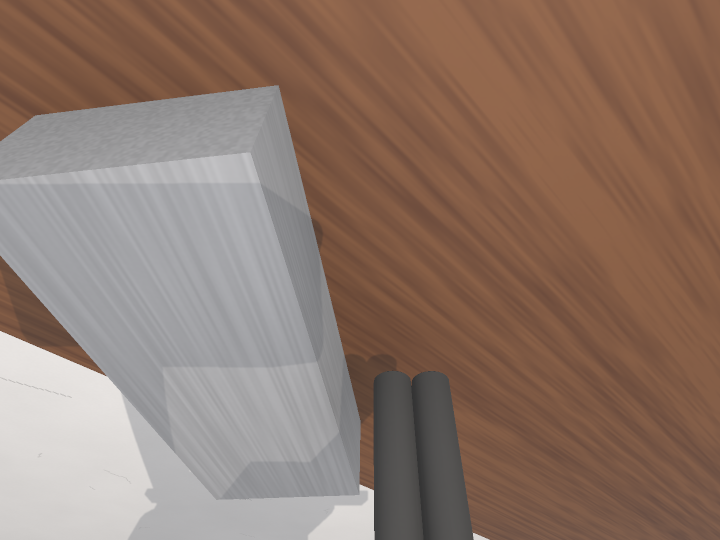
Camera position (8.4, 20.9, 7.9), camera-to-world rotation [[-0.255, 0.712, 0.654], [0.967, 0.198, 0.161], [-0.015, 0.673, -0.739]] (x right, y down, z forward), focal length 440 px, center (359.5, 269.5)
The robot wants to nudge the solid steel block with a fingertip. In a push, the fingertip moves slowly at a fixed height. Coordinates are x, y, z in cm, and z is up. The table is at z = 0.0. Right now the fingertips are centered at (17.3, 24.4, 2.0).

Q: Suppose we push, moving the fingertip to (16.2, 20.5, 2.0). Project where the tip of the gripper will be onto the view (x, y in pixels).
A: (254, 340)

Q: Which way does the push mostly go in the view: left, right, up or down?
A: left

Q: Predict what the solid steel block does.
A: It slides, and turns counterclockwise by about 10° (seen from above).
